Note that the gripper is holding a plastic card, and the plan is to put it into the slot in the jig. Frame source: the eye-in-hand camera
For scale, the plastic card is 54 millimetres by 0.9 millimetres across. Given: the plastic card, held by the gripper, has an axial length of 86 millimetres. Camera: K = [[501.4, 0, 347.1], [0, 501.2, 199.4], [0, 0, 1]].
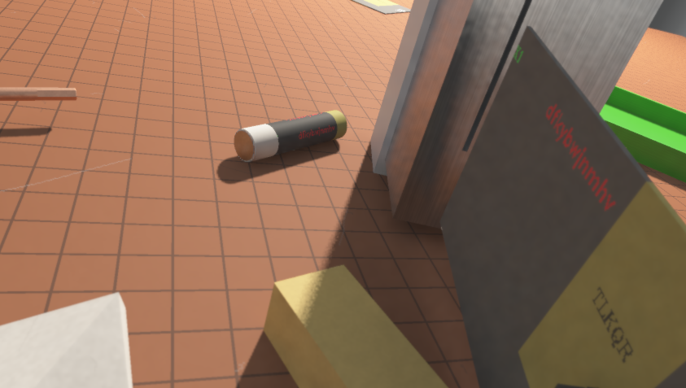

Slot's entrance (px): [508, 48]
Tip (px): [478, 137]
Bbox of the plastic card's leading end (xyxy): [441, 31, 527, 217]
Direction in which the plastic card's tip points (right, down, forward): [-0.02, -0.65, 0.76]
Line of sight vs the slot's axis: 23°
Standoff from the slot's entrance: 9.7 mm
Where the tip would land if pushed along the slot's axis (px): [470, 121]
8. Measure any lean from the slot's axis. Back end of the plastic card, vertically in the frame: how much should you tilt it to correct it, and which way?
8°, up
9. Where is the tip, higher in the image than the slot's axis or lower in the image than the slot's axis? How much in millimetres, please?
18.0 mm lower
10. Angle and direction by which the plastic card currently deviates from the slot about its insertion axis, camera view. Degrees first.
3° counterclockwise
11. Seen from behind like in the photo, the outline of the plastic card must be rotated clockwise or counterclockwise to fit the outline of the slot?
clockwise
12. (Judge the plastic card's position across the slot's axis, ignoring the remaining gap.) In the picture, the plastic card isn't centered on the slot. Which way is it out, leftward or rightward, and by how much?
Leftward, 6.5 mm
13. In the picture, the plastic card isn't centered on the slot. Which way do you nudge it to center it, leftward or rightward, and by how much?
Rightward, 6.5 mm
